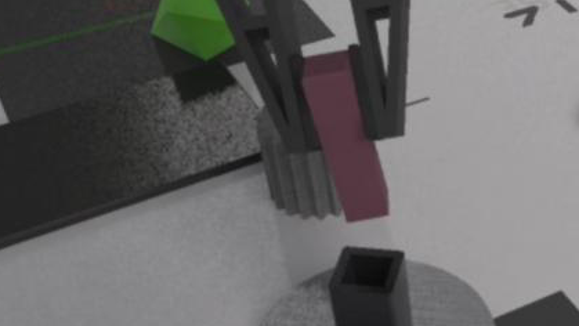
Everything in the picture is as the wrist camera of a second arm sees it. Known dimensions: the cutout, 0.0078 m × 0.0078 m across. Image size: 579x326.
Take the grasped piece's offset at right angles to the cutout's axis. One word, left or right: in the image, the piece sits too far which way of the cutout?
right

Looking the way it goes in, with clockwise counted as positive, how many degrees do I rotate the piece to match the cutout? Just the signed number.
+15

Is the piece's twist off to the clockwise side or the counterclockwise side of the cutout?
counterclockwise

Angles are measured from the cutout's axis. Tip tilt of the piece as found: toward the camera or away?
As found, the tip is tilted 2° toward the camera.

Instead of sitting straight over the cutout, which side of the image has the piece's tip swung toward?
Right

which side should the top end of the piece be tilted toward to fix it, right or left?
right

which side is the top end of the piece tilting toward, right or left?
left

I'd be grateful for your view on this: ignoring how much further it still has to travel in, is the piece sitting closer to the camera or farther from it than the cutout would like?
farther

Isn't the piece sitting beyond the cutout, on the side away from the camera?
Yes
